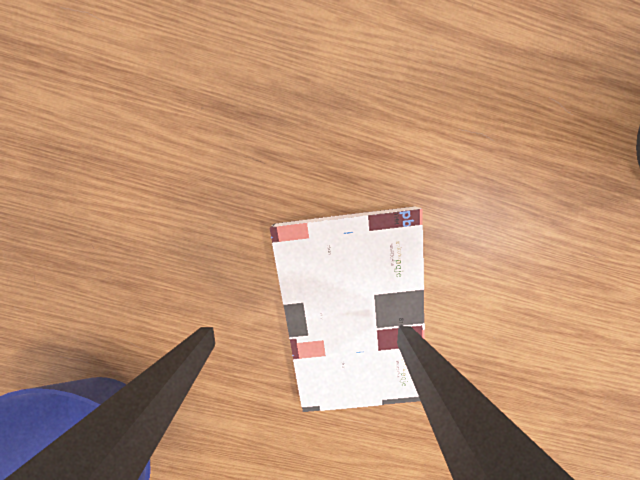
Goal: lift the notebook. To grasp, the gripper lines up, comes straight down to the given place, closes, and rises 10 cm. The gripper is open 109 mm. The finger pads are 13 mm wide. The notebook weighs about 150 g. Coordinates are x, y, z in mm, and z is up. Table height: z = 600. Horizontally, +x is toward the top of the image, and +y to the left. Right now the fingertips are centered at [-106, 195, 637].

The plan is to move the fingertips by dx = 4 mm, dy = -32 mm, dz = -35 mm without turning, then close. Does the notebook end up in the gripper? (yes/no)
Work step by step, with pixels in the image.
Open fingertips: [278, 301] and [428, 300]
Their height above the table: 2 mm
Way in: clear.
The fingers overlap it by 10 mm from their tips.
Width at the pads: 97 mm
Once gripped, the pads press on it about 5° from head-on.
Weight: about 150 g
Center of mass: [354, 317], 11 mm horizontally from the middle of where it's gripped
The pads can hold that.
Answer: yes
